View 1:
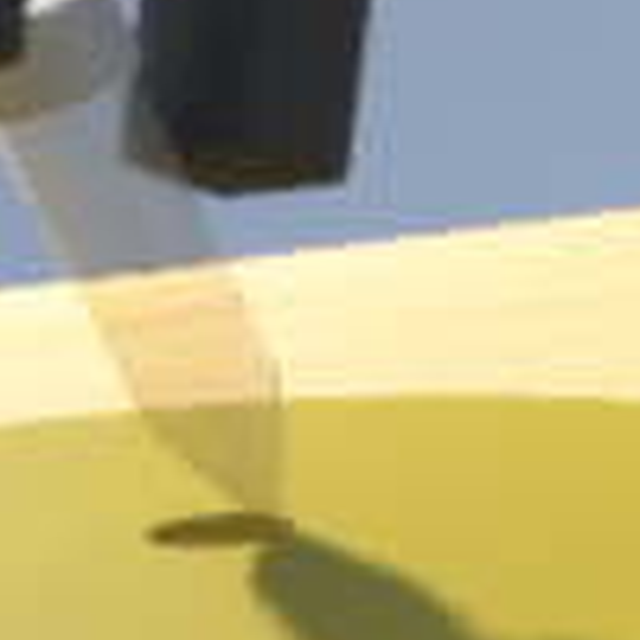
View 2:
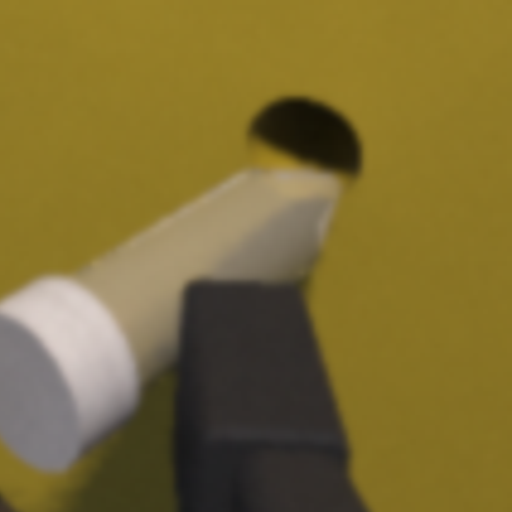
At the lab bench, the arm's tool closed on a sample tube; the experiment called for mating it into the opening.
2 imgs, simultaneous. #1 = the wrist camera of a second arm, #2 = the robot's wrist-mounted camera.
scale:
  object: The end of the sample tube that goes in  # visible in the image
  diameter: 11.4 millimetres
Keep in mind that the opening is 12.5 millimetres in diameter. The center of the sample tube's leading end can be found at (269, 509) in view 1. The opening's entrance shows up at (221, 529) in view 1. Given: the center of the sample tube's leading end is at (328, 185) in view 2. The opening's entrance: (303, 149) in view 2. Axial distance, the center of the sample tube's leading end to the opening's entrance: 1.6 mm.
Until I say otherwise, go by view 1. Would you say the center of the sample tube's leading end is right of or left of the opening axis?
Right
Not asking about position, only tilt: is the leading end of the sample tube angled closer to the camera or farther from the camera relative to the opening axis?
Farther
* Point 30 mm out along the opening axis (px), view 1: (175, 168)
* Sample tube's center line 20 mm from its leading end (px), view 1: (163, 299)
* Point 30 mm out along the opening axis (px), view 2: (224, 315)
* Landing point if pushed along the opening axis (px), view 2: (331, 178)
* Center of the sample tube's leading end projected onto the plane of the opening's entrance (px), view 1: (271, 527)
